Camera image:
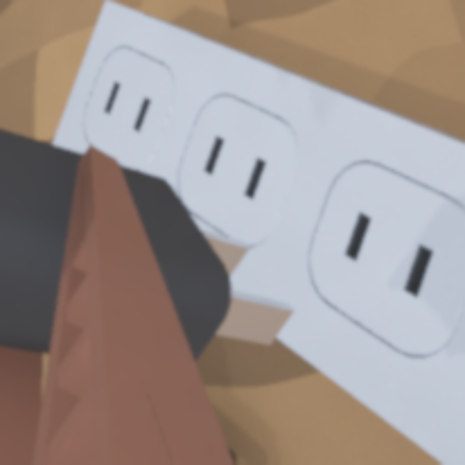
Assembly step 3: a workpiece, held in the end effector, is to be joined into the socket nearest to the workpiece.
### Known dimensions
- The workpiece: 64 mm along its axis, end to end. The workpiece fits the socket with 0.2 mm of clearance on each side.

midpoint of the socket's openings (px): (387, 253)
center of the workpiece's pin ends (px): (258, 291)
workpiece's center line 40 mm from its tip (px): (38, 239)
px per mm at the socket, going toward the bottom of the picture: 6.6
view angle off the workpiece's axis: 43.8°

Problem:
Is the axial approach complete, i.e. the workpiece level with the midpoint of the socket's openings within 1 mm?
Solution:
no
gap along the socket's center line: 23.1 mm
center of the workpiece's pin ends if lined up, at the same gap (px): (286, 229)
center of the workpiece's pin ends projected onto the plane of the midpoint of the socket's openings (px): (361, 310)

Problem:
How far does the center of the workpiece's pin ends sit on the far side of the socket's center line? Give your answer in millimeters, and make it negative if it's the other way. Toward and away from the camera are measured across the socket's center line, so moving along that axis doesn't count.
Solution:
3.8

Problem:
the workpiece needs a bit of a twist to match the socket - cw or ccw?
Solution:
ccw

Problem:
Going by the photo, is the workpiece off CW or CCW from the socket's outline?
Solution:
It's off 17.7° CW.

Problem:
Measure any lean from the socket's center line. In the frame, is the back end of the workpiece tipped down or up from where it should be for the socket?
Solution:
up

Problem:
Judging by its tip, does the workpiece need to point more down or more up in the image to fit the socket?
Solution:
up

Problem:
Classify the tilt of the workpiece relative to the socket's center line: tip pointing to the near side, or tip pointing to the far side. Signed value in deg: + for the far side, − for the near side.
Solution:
0.5
